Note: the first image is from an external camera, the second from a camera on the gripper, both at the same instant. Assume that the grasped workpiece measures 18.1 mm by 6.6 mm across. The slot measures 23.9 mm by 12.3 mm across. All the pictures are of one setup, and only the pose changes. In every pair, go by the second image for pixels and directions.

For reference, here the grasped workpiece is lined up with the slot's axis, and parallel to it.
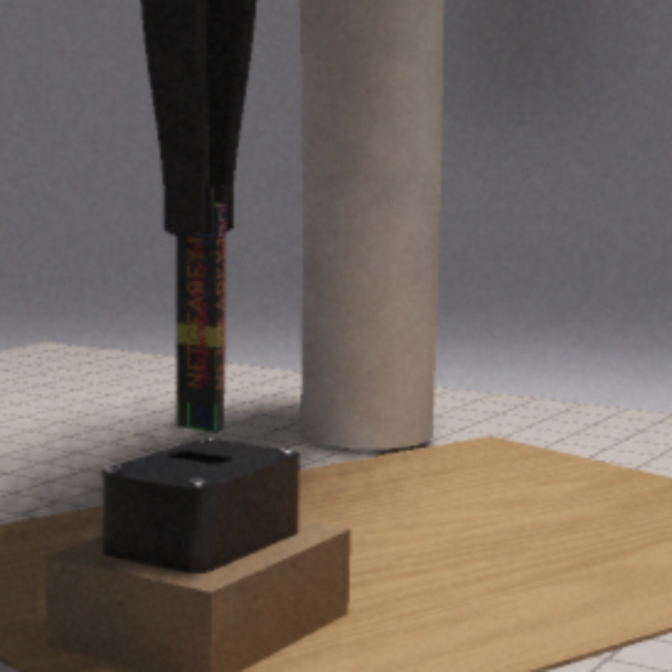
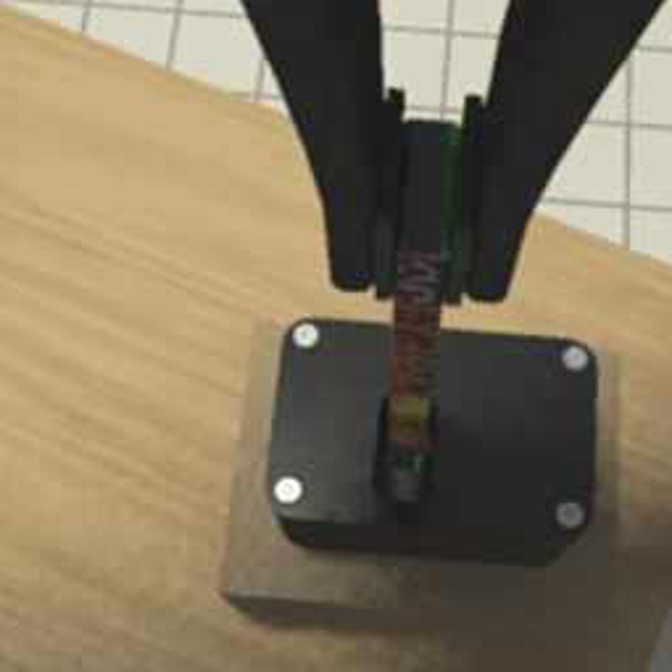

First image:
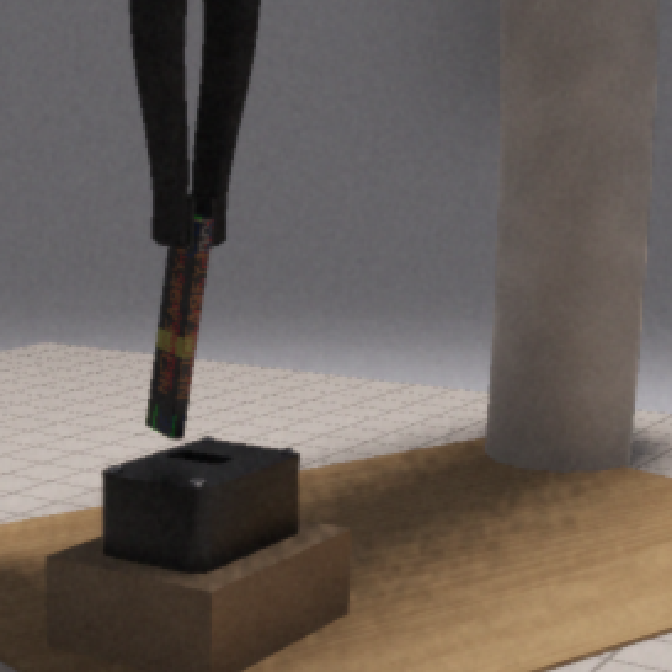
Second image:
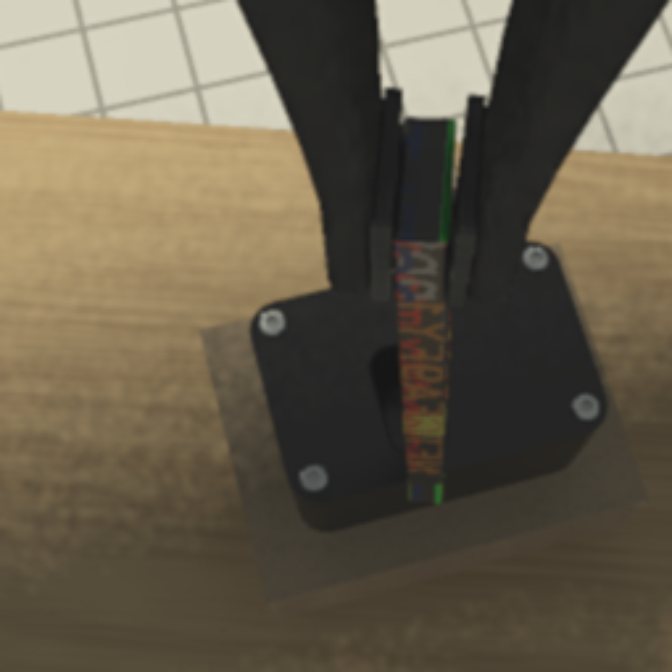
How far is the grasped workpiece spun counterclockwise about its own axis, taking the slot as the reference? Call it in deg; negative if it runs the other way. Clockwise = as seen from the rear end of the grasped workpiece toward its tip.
-20
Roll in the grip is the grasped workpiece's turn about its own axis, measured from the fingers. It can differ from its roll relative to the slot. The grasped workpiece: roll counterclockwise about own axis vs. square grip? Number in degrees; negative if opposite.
0
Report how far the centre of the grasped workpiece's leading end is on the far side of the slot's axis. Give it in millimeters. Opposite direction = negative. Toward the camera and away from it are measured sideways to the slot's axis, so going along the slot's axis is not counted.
-16
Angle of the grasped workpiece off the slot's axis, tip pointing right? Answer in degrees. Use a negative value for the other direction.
5
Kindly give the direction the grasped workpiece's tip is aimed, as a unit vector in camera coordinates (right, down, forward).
[0.04, 0.34, 0.94]

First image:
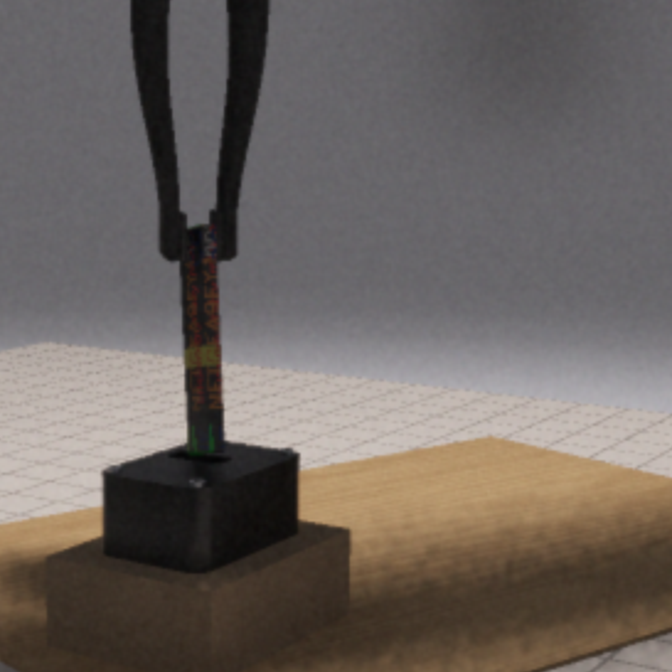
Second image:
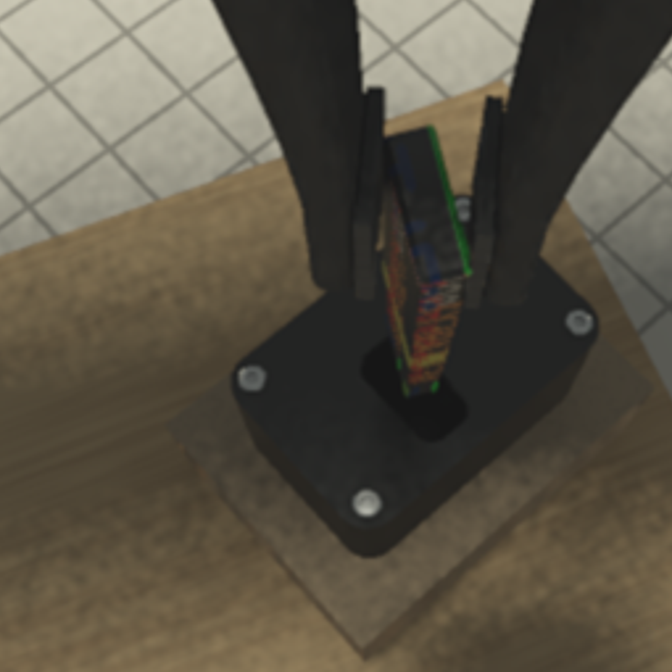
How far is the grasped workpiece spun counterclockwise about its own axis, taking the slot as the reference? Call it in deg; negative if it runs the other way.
-27
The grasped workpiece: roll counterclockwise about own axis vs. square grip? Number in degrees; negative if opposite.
19
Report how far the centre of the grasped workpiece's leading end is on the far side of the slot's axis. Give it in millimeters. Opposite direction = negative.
7
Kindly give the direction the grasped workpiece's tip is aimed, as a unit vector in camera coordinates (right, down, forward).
[-0.01, 0.02, 1.00]

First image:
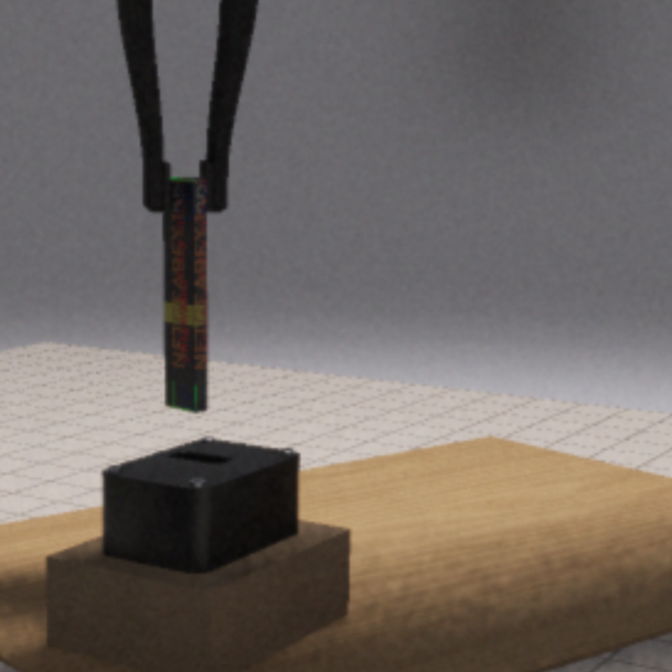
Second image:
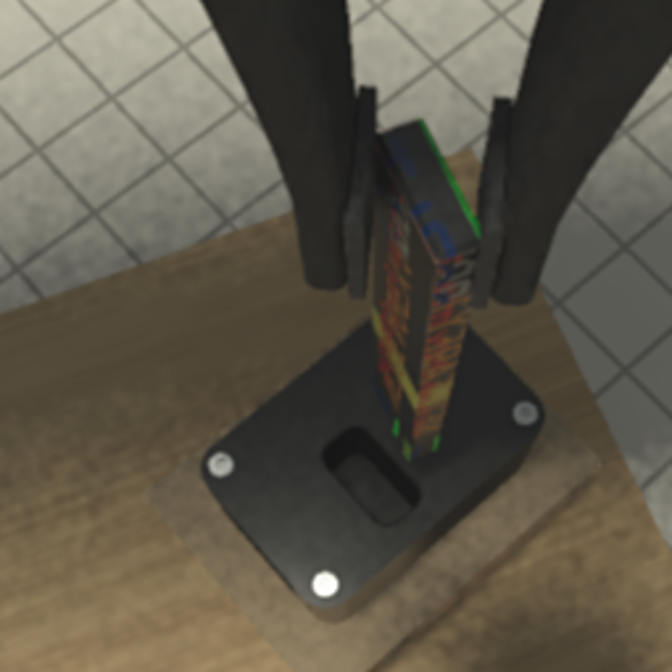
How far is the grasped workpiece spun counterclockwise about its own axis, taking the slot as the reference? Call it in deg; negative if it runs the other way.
-17
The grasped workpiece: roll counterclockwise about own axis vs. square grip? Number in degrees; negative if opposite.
29
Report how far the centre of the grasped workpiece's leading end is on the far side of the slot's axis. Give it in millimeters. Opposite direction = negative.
7
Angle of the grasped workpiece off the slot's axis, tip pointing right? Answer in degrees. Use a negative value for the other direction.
0
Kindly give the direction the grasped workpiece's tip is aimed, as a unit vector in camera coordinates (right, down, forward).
[-0.03, 0.21, 0.98]
